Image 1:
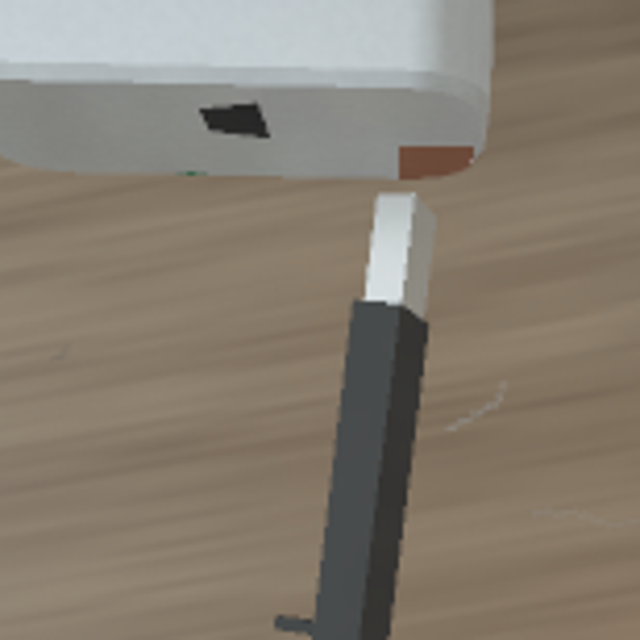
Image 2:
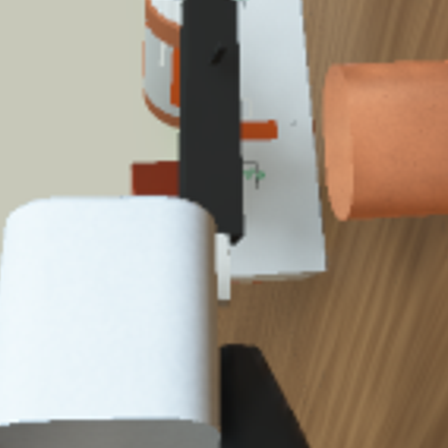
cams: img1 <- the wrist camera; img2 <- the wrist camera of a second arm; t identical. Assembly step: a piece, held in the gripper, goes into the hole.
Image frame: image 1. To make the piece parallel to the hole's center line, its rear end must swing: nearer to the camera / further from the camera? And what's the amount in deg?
1.0° nearer

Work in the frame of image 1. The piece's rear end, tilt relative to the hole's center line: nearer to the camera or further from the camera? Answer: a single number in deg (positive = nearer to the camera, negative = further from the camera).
-1.0

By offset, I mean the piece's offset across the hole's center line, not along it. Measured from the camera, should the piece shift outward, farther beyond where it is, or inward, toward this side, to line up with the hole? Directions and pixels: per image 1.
Inward

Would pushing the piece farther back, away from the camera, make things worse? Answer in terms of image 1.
Yes

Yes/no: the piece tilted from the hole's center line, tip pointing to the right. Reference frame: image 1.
Yes

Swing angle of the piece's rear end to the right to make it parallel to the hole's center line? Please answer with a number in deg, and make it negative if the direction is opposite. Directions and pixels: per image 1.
6.3

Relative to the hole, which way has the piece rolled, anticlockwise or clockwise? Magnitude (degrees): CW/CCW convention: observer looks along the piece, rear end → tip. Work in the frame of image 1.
16.6° anticlockwise

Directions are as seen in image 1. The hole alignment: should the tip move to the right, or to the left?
Left

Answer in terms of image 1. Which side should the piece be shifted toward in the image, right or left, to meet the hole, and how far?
Left, 13.6 mm
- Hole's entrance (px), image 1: [234, 121]
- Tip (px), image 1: [405, 203]
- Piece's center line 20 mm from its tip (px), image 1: [376, 438]
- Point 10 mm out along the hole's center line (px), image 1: [232, 257]
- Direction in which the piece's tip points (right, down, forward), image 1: [0.13, -0.99, -0.02]
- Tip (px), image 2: [211, 302]
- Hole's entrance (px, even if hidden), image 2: [96, 278]
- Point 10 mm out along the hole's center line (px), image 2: [100, 206]
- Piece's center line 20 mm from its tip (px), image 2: [210, 167]
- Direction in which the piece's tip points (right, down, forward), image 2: [0.02, 0.89, -0.46]
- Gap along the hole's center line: 1.9 mm
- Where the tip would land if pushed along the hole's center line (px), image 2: [211, 315]
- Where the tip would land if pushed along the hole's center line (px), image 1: [406, 180]

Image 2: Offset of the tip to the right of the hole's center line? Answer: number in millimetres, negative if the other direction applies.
14.8

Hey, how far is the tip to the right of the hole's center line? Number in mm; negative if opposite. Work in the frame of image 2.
14.8
